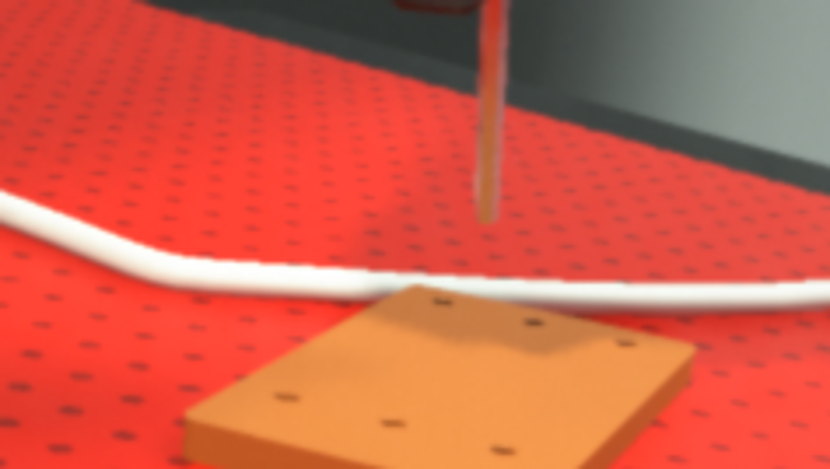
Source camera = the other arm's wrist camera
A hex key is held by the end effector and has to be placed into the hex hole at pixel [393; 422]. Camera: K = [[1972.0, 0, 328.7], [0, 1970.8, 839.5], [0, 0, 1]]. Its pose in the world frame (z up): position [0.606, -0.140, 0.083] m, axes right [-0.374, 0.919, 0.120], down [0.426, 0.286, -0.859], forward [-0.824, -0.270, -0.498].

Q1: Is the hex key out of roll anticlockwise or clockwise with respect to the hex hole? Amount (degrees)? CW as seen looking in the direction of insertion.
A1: Unclear from this view: probably between 42° clockwise and 22° anticlockwise. A closer look or another angle would help.
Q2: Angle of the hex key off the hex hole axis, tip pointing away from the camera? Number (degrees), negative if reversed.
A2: +19
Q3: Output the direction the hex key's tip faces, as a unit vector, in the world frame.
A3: [-0.34, 0.01, -0.94]
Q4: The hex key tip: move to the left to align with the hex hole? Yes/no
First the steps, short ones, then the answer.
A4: Tip at (486, 219), hex hole at (393, 422)
Gap along the axis ≈ 20.5 mm
Pushed straight in, it lands at (462, 371)
Its miss has a component of 60.8 px to the right
Scale that way ≈ 7.61 px/mm
Offset = 60.8 / 7.61 = 8.0 mm
So: yes
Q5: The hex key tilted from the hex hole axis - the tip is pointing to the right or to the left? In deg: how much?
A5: right, 6°
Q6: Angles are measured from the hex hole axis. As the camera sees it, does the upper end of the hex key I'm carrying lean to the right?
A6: No
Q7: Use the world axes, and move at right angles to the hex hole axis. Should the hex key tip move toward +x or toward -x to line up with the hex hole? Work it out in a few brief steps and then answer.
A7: Move to the right ≈ -8.0 mm, along [-0.29, 0.96, 0.00]
Move further from the camera ≈ -26.7 mm, along [-0.96, -0.29, 0.00]
x: -8.0 × -0.29 + -26.7 × -0.96 = 28.0 mm
So: +x
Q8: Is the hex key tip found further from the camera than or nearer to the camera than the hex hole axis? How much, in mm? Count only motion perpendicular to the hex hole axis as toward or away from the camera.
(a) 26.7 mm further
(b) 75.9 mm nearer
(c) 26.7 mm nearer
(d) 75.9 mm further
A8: a
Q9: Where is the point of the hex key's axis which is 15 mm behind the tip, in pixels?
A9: (490, 112)
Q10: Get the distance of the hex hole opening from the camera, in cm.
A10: 25.3 cm
